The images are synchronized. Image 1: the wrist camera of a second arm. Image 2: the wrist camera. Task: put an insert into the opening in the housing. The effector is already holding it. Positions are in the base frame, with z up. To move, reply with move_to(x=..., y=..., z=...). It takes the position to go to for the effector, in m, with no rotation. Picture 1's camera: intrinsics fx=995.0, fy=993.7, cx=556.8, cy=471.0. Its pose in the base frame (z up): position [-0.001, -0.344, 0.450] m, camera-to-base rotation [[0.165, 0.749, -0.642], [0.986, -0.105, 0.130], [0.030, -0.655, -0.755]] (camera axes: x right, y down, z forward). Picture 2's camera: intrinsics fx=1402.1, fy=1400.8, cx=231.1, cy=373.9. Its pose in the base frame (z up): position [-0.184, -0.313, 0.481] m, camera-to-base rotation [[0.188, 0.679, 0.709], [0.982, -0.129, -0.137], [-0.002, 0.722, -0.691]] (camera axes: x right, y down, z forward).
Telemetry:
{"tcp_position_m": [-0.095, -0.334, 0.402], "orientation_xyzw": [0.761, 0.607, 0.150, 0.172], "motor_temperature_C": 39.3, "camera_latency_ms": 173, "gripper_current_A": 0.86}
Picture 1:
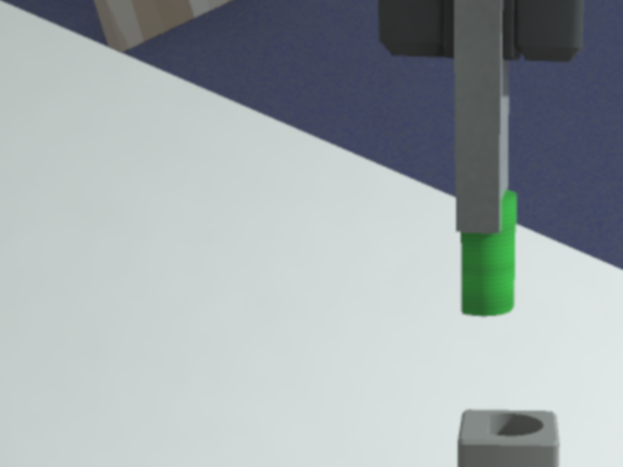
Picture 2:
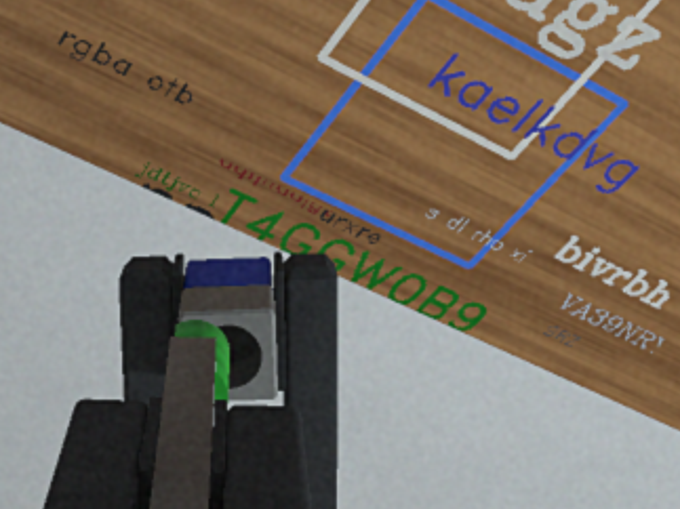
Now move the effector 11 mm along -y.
move_to(x=-0.095, y=-0.345, z=0.402)
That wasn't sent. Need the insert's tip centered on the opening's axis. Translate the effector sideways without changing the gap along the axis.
move_to(x=-0.090, y=-0.332, z=0.404)
